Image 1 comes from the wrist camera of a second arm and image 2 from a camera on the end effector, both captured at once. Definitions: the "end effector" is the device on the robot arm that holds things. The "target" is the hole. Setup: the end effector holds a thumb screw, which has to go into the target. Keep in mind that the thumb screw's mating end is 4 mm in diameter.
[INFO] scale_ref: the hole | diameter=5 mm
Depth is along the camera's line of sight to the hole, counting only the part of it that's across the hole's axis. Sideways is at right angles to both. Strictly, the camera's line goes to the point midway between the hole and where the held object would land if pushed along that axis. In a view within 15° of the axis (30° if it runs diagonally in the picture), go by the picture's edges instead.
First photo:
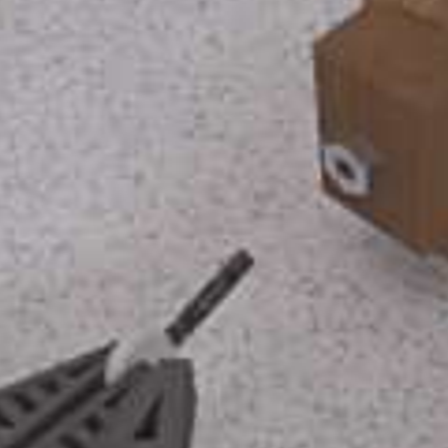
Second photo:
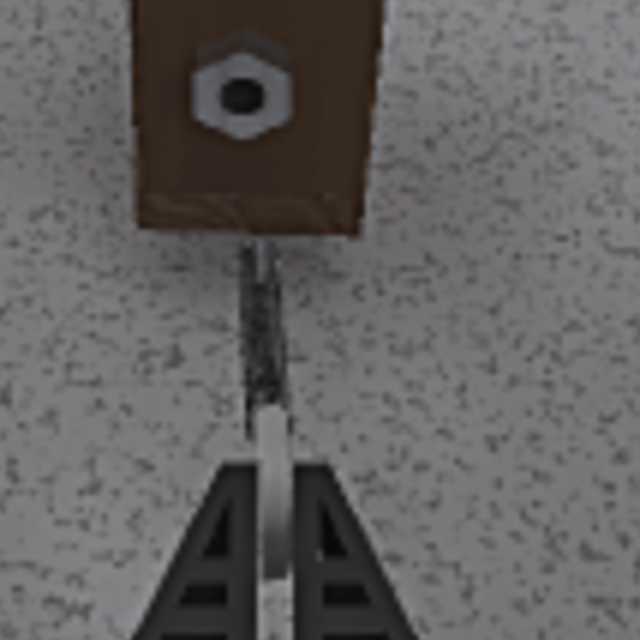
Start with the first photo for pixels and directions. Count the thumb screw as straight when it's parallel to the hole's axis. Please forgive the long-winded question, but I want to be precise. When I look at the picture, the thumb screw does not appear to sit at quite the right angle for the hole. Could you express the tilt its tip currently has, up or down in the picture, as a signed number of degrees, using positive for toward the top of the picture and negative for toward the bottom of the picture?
+8°
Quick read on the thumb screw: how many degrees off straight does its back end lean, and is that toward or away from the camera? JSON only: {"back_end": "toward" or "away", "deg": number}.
{"back_end": "away", "deg": 5}
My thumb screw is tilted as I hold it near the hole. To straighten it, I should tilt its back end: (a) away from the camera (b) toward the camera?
b
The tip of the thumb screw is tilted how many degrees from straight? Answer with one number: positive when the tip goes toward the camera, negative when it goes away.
+5°
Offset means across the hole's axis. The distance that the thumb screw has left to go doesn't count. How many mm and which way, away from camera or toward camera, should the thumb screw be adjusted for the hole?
1.9 mm away from the camera.
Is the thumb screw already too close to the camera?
Yes
